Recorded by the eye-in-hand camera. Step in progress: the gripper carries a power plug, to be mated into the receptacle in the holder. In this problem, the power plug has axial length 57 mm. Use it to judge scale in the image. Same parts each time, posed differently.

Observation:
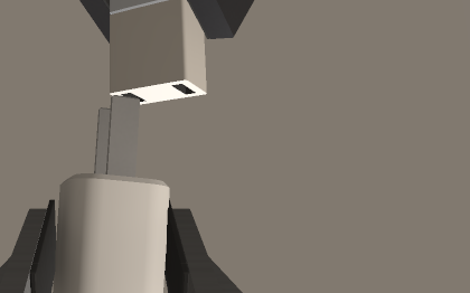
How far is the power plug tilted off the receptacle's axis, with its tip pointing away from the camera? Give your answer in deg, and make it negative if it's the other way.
-2
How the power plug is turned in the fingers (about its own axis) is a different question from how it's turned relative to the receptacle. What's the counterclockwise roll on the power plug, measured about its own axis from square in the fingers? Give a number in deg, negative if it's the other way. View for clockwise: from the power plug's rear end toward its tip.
-14
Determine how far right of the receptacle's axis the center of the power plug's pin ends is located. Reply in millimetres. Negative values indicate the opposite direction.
-9.1

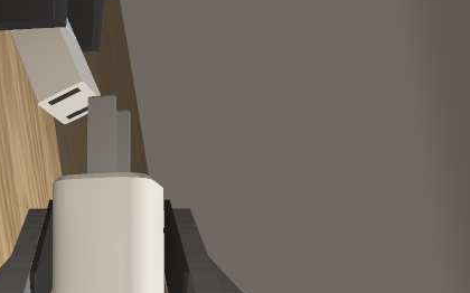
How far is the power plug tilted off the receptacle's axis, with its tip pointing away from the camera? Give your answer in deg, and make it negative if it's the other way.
-4
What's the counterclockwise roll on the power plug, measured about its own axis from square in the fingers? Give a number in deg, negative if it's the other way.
16
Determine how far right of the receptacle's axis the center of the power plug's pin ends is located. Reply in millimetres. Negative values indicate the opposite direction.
8.0

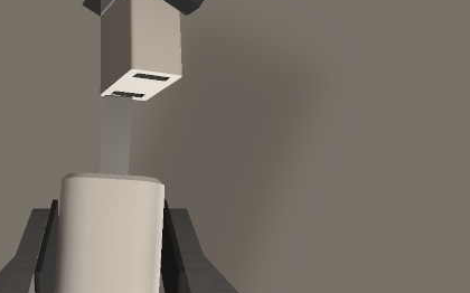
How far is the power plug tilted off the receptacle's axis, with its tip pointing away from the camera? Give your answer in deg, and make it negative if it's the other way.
-1
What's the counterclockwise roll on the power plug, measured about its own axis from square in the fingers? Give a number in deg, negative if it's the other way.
0
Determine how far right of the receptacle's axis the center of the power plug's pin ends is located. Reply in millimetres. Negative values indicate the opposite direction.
-4.8

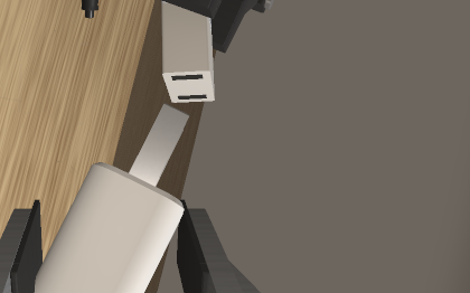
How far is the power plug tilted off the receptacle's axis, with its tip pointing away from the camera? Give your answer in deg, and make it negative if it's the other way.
-3
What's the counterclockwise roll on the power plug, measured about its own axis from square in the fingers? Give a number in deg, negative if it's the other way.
2
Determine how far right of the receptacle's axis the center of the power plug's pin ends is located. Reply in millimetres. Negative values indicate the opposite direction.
-3.8

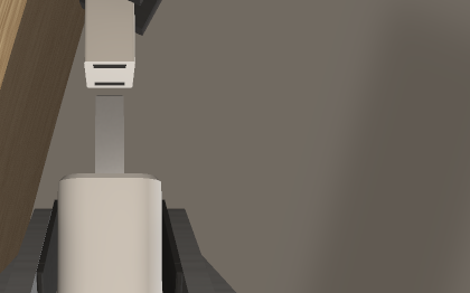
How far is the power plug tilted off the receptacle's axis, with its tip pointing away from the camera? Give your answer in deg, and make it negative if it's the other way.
0
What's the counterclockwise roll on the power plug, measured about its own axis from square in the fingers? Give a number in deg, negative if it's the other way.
0
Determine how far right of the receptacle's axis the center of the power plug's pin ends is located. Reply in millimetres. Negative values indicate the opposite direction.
0.0

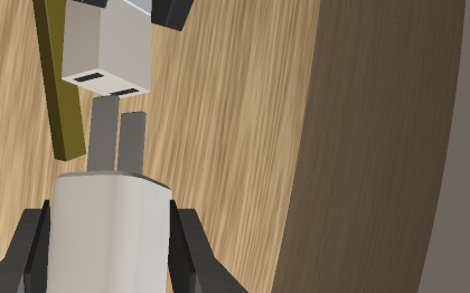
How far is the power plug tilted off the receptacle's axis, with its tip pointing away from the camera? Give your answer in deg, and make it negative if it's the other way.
1
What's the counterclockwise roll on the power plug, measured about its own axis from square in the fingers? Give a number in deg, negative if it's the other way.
32
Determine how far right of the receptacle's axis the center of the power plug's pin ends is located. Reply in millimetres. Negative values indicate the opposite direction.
3.3

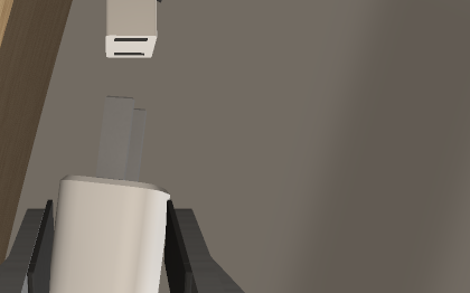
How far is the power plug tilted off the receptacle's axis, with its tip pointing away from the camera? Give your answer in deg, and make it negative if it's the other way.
0
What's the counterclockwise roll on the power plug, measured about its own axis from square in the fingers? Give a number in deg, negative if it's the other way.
15
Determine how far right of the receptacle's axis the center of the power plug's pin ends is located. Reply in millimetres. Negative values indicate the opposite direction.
-0.7
